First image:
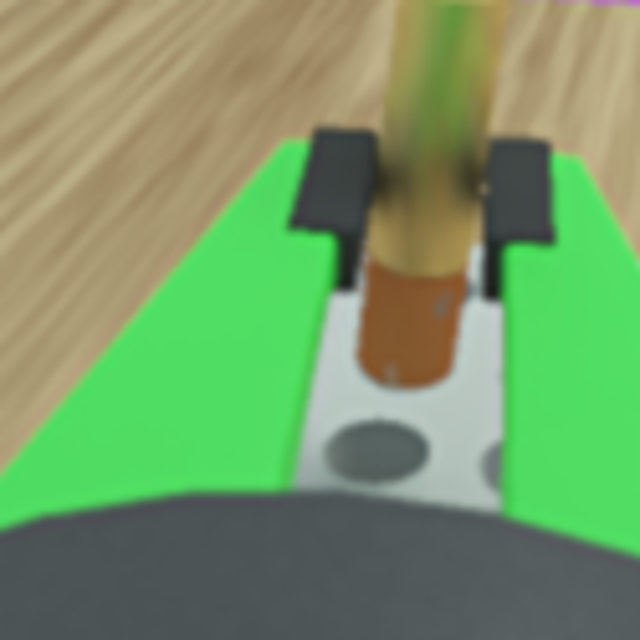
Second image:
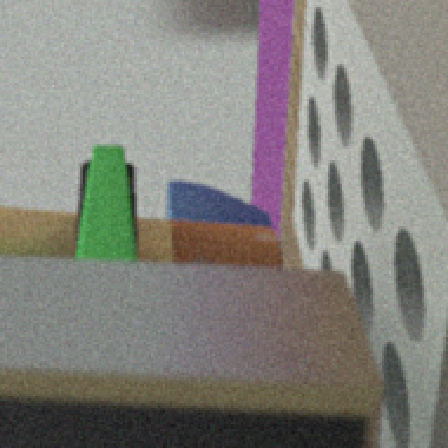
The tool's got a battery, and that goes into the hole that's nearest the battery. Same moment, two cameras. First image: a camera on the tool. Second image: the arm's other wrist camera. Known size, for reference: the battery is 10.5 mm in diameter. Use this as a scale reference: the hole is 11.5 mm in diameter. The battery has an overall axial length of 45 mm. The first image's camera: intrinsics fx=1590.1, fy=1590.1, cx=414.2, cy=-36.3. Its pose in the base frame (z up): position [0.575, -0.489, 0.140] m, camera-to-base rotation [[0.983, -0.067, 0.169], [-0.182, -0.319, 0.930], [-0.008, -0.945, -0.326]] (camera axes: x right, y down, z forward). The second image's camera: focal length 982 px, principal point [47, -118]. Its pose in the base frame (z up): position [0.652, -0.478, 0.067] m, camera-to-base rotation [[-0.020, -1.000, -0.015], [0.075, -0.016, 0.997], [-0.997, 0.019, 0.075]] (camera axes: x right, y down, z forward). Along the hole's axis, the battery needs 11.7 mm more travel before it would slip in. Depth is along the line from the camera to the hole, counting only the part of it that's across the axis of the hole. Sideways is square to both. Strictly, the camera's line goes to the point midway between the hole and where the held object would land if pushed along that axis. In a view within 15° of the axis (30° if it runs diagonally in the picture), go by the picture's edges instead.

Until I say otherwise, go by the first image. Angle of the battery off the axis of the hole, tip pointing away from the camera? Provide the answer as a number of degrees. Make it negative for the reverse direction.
5
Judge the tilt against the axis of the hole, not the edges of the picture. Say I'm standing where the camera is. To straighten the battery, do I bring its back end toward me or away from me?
Away
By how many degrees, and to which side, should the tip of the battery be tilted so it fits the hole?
7° to the right
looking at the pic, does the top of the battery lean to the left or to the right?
right
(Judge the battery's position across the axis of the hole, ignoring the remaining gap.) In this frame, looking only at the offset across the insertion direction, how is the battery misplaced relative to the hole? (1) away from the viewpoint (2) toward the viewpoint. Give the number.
2
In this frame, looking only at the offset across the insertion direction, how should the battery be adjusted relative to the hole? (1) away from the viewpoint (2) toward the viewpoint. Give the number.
1
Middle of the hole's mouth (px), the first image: [376, 450]
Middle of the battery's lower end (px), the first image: [404, 360]
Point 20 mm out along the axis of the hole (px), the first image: [373, 284]
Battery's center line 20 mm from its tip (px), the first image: [426, 194]
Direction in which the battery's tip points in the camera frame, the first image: [-0.11, 0.91, 0.39]
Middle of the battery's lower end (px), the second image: [272, 270]
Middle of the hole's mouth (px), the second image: [361, 287]
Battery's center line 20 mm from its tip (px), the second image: [120, 258]
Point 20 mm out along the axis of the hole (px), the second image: [207, 285]
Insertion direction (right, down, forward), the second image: [1.00, -0.02, -0.08]
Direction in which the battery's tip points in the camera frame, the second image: [1.00, 0.08, 0.02]
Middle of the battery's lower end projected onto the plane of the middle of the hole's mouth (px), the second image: [364, 271]
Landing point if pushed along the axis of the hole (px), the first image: [405, 456]
